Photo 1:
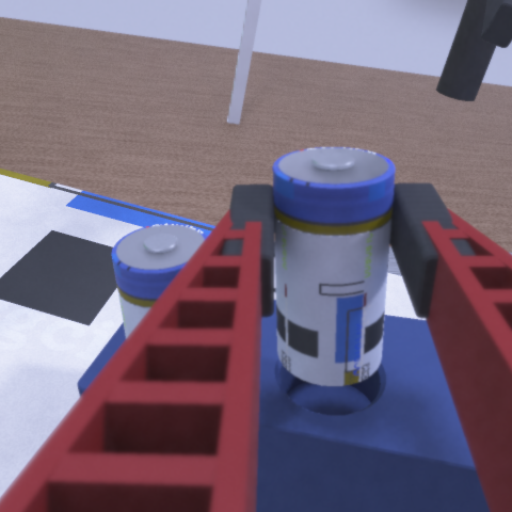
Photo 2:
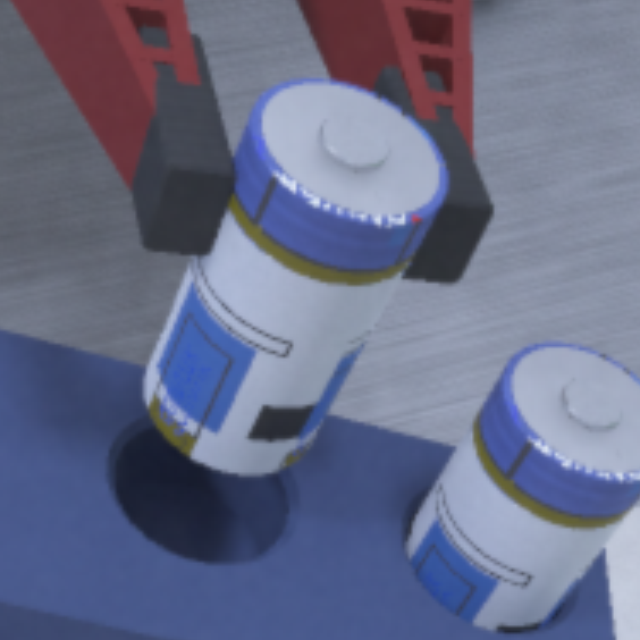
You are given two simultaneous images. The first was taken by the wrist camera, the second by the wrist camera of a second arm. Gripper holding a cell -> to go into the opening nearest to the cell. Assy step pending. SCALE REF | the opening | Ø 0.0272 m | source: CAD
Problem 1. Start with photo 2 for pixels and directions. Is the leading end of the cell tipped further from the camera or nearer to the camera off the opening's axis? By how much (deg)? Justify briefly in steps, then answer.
Leading end at (229, 405)
50 mm back along its center line: (351, 147)
If it were straight, that would be at (345, 136)
The difference has a component of 7.5 px nearer to the camera
At about 4.62 px/mm, that's 7.5 / 4.62 = 1.6 mm
Its rear end leans asin(1.6 / 50) = 2° that way, so its leading end points further from the camera
Answer: 2° further
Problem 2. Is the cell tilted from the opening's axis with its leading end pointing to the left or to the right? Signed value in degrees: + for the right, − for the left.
-1
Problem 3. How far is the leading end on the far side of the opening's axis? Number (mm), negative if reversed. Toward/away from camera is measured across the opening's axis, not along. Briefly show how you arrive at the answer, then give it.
Photo 2: leading end at (229, 405), opening at (204, 484)
Photo 1: leading end at (328, 350), opening at (329, 371)
Let g be the gap along the axis, d the offset away from photo 2's camera, and s the offset to the right in photo 2
s ≈ -1.3 mm
In photo 2 it looks 12.0 mm out along the axis: 0.69 g + 0.73 d = 12.0
In photo 1 it looks 5.1 mm out along the axis: 0.73 g - 0.65 d + 0.22 s = 5.1
Solving: g = 12.0 mm, d = 5.1 mm
Answer: 5.1
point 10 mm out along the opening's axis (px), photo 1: (330, 343)
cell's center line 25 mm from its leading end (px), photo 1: (330, 264)
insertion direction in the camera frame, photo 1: [0.04, 0.90, 0.43]
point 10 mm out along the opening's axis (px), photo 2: (224, 441)
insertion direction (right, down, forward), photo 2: [-0.31, 0.62, 0.72]
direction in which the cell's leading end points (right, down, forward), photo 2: [-0.33, 0.59, 0.74]
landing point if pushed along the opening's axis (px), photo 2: (206, 458)
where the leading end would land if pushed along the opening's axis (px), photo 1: (327, 386)
